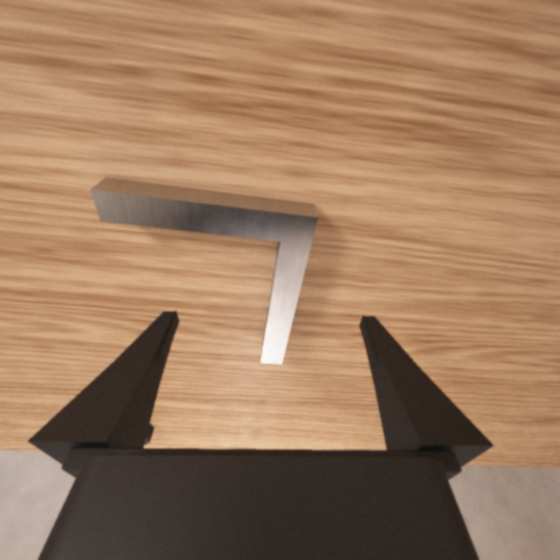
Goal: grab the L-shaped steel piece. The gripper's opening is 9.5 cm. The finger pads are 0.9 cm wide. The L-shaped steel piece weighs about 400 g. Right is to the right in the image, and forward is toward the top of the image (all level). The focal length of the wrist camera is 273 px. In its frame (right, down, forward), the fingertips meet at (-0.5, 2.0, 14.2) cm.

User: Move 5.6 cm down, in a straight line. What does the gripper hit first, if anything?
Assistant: The table
